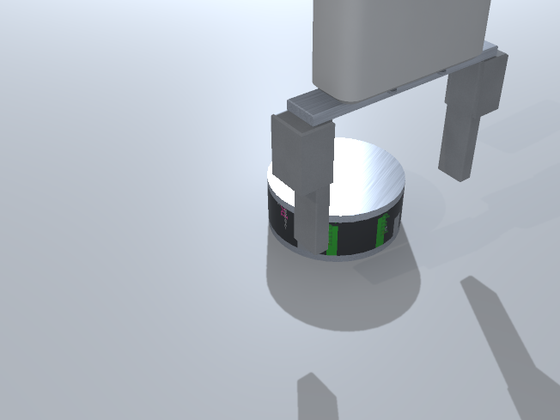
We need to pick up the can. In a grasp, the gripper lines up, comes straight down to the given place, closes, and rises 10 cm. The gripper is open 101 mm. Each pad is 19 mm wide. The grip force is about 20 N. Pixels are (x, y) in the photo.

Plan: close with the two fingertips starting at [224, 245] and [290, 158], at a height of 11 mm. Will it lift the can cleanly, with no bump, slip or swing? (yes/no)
no
